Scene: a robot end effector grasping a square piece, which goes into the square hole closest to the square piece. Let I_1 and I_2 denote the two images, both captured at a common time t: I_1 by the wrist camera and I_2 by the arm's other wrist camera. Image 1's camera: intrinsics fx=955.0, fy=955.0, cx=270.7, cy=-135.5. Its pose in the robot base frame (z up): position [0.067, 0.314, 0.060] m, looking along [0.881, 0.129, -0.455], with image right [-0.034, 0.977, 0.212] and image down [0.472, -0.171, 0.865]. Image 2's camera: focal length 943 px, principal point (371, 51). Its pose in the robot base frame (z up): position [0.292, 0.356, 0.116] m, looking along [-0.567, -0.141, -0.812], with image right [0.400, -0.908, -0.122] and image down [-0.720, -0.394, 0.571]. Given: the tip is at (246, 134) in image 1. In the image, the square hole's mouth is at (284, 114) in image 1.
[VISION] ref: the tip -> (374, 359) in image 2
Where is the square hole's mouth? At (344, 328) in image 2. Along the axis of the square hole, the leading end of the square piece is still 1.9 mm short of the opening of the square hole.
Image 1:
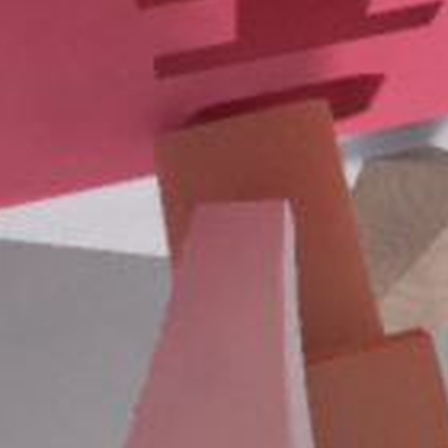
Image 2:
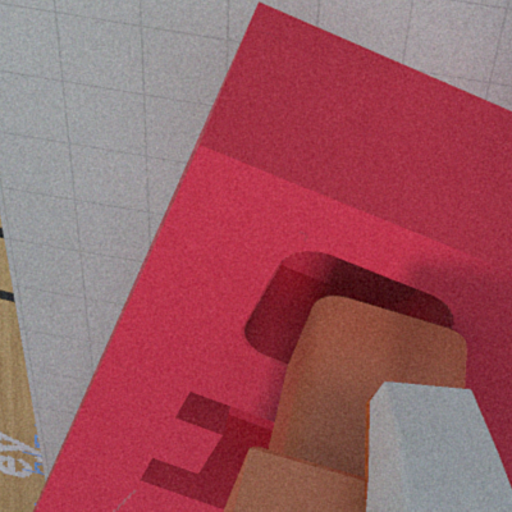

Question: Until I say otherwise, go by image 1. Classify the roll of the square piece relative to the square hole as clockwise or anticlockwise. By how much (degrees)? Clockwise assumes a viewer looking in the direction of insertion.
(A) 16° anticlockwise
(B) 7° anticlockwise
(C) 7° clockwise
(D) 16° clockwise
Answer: B
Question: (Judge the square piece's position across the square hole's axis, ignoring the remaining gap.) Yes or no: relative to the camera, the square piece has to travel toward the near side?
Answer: No
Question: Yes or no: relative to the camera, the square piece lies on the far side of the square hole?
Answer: No
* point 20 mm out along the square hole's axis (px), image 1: (321, 280)
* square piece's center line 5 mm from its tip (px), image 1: (254, 175)
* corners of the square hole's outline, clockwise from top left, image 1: (185, 110), (390, 68), (365, 117), (193, 154)
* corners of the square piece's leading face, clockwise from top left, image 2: (319, 289), (474, 336), (422, 423), (281, 381)
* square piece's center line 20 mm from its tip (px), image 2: (354, 498)
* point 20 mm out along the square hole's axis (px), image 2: (320, 463)
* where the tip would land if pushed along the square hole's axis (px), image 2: (375, 348)
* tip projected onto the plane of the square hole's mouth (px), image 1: (243, 120)
